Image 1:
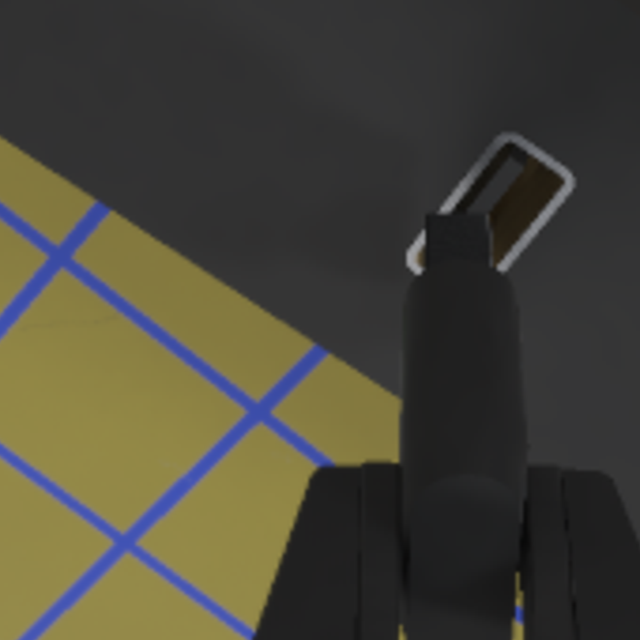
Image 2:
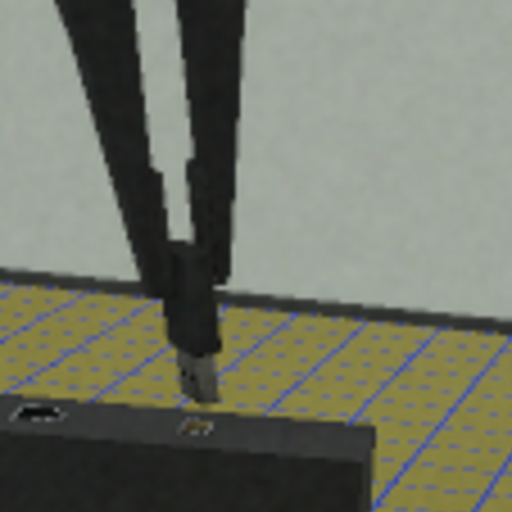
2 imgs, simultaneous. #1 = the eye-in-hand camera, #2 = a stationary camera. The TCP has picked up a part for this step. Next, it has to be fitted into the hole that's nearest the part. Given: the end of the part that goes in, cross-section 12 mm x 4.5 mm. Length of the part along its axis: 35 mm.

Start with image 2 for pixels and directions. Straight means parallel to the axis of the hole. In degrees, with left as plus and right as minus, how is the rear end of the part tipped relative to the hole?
+9°
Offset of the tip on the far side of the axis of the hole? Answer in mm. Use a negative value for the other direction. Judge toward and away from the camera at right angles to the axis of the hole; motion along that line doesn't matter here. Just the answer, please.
2.2
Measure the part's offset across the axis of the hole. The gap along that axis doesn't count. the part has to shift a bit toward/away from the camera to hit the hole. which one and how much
toward, 2.2 mm
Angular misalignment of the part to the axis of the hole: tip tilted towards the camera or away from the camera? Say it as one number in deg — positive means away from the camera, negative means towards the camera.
6
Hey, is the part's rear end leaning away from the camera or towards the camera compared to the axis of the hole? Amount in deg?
Towards, 6 degrees
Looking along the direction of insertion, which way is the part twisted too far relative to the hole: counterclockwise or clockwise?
counterclockwise
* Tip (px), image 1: (454, 286)
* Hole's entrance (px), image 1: (488, 221)
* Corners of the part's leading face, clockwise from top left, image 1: (425, 210), (490, 211), (481, 359), (420, 357)
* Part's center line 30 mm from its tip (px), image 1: (461, 539)
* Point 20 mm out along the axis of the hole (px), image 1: (437, 374)
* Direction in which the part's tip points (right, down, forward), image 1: [0.02, -0.66, 0.75]
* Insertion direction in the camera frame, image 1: [0.21, -0.67, 0.71]
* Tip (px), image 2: (200, 397)
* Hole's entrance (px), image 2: (196, 427)
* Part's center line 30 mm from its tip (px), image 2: (185, 268)
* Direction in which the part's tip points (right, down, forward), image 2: [0.09, 0.97, 0.24]
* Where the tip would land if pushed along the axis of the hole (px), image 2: (198, 425)
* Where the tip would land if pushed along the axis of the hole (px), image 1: (469, 241)
